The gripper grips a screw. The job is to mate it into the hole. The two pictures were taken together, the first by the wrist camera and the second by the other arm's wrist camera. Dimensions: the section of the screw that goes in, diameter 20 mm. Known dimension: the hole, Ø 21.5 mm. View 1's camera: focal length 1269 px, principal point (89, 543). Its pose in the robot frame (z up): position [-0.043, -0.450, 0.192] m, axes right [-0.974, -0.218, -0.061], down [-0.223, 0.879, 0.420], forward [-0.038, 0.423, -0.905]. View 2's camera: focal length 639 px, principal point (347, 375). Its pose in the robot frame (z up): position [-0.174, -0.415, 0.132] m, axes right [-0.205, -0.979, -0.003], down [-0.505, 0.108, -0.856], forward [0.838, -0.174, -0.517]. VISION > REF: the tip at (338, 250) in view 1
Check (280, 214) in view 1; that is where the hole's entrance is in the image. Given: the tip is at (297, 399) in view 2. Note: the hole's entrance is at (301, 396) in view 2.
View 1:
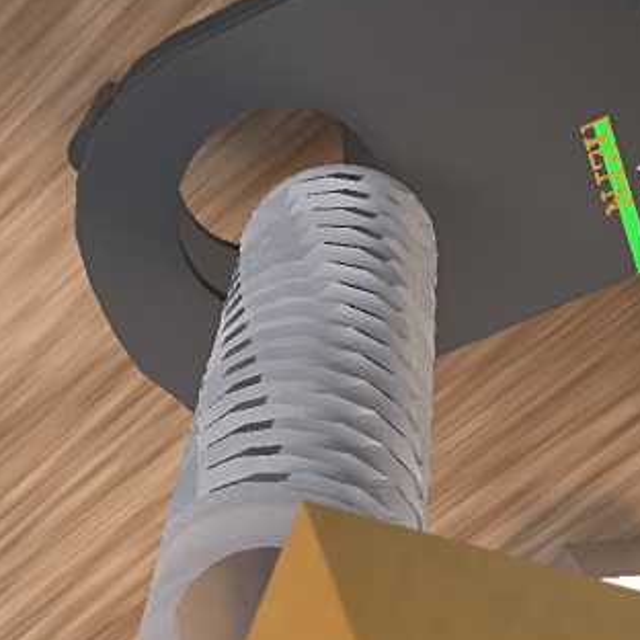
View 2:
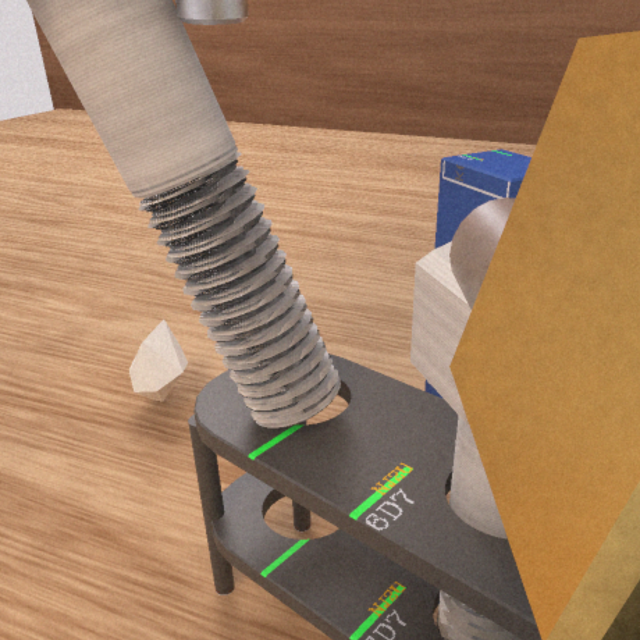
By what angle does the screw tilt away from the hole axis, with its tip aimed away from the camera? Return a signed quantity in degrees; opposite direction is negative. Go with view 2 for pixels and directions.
-3

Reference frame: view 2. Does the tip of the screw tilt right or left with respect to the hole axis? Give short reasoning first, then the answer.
Tip at (297, 399)
50 mm back along its center line: (180, 162)
If it were straight, that would be at (284, 143)
The difference has a component of 106.2 px left
At about 6.12 px/mm, that's 106.2 / 6.12 = 17.4 mm
Its rear end leans asin(17.4 / 50) = 20° that way, so its tip points right
So: Right

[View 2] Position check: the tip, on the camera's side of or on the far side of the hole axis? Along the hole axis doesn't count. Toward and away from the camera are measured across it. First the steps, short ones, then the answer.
Tip at (297, 399), hole at (301, 396)
Gap along the axis ≈ 3.3 mm
Pushed straight in, it lands at (298, 413)
Its miss has a component of 16.9 px towards the camera
Scale that way ≈ 2.63 px/mm
Offset = 16.9 / 2.63 = 6.4 mm
So: Camera's side

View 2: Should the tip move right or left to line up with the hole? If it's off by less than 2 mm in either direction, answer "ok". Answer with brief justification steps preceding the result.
Tip at (297, 399), hole at (301, 396)
Gap along the axis ≈ 3.3 mm
Pushed straight in, it lands at (298, 413)
Its miss has a component of 4.0 px left
Scale that way ≈ 4.76 px/mm
Offset = 4.0 / 4.76 = 0.8 mm
So: ok
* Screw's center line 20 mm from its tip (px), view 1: (320, 363)
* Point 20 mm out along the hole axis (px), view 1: (297, 256)
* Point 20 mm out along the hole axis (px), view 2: (297, 311)
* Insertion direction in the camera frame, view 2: [0.00, 0.86, 0.52]
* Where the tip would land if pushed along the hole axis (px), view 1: (334, 243)
